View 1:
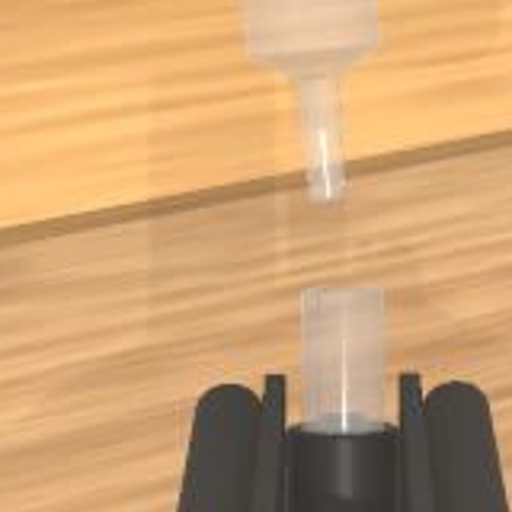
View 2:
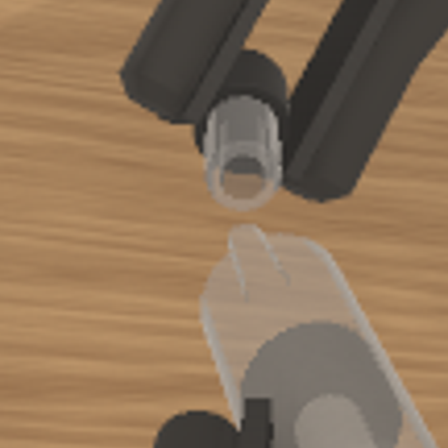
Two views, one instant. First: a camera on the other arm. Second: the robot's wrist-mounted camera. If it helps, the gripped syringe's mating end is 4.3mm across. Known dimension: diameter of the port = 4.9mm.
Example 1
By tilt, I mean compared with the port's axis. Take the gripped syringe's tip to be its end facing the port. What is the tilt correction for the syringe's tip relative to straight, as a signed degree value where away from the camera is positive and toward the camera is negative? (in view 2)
-3°

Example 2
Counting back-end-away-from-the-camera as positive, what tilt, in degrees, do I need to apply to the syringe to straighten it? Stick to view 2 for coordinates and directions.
3 degrees

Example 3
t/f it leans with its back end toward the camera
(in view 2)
true

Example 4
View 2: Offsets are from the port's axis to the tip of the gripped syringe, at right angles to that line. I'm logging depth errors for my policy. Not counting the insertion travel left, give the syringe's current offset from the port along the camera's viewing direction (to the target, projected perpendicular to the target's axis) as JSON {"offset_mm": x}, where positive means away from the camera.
{"offset_mm": 2.8}

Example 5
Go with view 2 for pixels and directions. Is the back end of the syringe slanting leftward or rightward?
It slants rightward.

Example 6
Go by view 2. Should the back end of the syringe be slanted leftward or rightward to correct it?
It should be slanted leftward.
